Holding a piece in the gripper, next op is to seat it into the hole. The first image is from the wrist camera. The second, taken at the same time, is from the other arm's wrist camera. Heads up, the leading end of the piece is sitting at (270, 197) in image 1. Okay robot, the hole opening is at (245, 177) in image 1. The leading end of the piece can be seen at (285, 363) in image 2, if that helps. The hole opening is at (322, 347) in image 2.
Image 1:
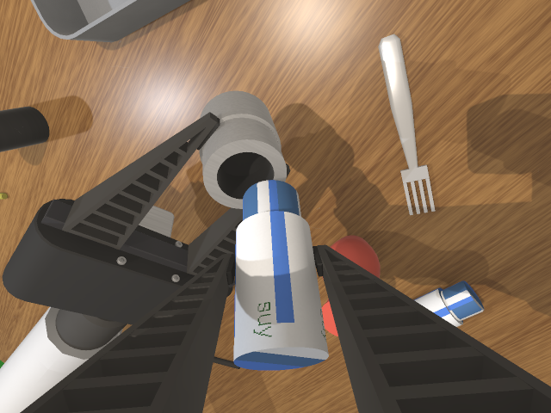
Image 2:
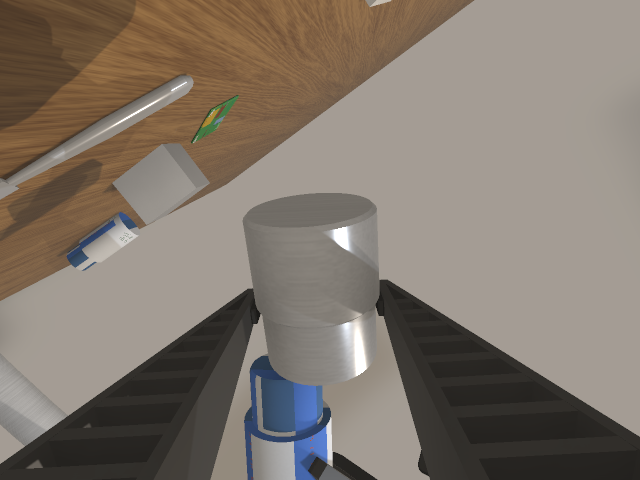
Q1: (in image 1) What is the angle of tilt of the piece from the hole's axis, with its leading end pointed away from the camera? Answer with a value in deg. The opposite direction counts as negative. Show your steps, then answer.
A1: If it were straight, the piece would be seen about 40° from end-on
It's seen about 51° from end-on
Its tail end leans 51 - 40 = 11° away from the camera, so its leading end points towards the camera
=> -11
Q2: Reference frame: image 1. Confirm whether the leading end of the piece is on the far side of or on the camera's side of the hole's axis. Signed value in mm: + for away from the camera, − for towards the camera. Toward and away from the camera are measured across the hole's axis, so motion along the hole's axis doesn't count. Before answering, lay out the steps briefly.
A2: Image 1: leading end at (270, 197), hole at (245, 177)
Image 2: leading end at (285, 363), hole at (322, 347)
Let g be the gap along the axis, d the offset away from image 1's camera, and s the offset to the right in image 1
s ≈ 9.0 mm
In image 1 it looks 11.6 mm out along the axis: 0.58 g + 0.81 d - 0.04 s = 11.6
In image 2 it looks -13.8 mm across the axis (right is positive): -0.8 d - 0.6 s = -13.8
Solving: g = 6.0 mm, d = 10.5 mm
=> 10.5
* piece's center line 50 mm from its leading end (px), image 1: (277, 301)
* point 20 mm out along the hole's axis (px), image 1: (251, 204)
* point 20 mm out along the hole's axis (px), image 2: (326, 392)
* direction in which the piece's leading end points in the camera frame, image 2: [-0.03, -0.99, -0.12]
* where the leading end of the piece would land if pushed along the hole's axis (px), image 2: (283, 350)
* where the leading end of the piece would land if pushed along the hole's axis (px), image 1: (268, 190)
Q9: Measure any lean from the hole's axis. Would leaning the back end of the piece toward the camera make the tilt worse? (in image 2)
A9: Yes
